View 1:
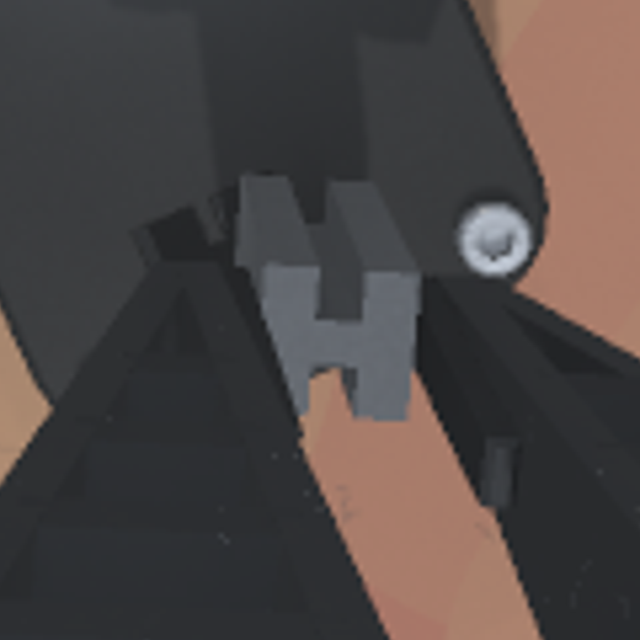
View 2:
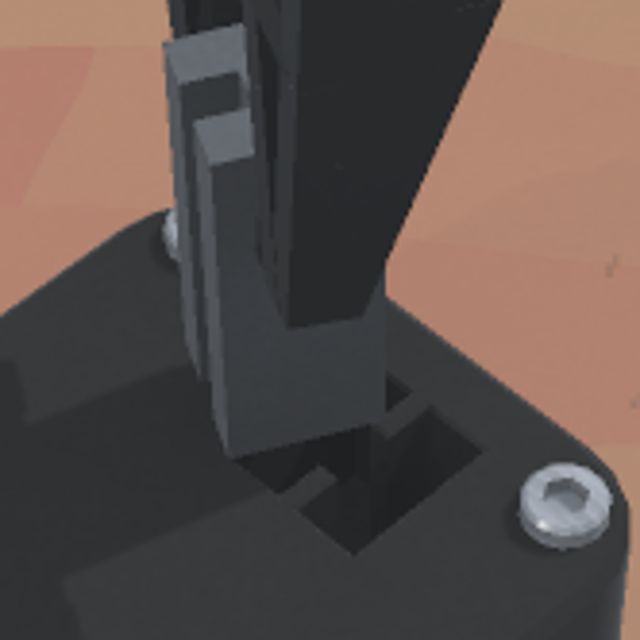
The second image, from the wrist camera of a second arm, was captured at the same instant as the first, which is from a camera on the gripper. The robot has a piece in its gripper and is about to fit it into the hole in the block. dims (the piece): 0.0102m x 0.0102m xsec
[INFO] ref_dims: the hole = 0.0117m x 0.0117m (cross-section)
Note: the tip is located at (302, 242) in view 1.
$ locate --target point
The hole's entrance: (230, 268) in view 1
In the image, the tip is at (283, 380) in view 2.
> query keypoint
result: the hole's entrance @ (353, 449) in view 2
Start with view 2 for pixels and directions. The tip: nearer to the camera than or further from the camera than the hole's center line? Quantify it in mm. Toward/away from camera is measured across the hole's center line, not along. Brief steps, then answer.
View 2: tip at (283, 380), hole at (353, 449)
View 1: tip at (302, 242), hole at (230, 268)
Let g be the gap along the axis, d the offset away from view 2's camera, and s the offset to the right in view 2
s ≈ -4.4 mm
In view 2 it looks 4.5 mm out along the axis: 0.62 g + 0.78 d + 0.01 s = 4.5
In view 1 it looks 5.9 mm across the axis (right is positive): 0.85 d - 0.53 s = 5.9
Solving: g = 2.0 mm, d = 4.2 mm
So: 4.2 mm further
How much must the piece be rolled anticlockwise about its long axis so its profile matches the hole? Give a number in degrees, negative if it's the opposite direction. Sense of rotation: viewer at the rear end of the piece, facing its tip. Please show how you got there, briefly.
Across its tip, its midline runs from (206, 399) to (360, 361)
Matched to the hole, that would run from (225, 424) to (340, 336)
So it's rolled about 27° clockwise
So: +27
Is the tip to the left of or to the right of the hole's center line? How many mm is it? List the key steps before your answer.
Tip at (283, 380), hole at (353, 449)
Gap along the axis ≈ 2.0 mm
Pushed straight in, it lands at (284, 399)
Its miss has a component of 68.3 px to the left
Scale that way ≈ 15.65 px/mm
Offset = 68.3 / 15.65 = 4.4 mm
So: 4.4 mm left
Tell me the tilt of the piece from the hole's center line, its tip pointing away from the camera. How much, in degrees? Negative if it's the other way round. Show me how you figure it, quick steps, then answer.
Tip at (283, 380)
10 mm back along its center line: (279, 276)
If it were straight, that would be at (280, 275)
The difference has a component of 0.4 px nearer to the camera
At about 12.27 px/mm, that's 0.4 / 12.27 = 0.0 mm
Its rear end leans asin(0.0 / 10) = 0° that way
So: 0
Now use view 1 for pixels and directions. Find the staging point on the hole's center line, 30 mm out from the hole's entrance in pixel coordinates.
(256, 389)
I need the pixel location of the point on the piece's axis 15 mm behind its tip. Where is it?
(320, 295)
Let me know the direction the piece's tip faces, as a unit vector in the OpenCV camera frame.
[0.07, -0.17, 0.98]
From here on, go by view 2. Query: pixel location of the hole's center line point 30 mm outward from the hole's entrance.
(352, 115)
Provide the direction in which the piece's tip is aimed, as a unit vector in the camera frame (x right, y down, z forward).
[0.04, 0.59, 0.81]
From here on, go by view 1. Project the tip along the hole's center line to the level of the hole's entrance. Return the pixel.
(300, 235)
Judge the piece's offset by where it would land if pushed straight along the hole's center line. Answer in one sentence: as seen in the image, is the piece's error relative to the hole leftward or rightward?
Its error is rightward.
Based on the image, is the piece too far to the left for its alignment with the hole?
No
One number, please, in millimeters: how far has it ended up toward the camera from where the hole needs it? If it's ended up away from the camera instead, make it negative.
+1.2 mm
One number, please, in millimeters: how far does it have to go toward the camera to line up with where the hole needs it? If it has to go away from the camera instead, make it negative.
-1.2 mm
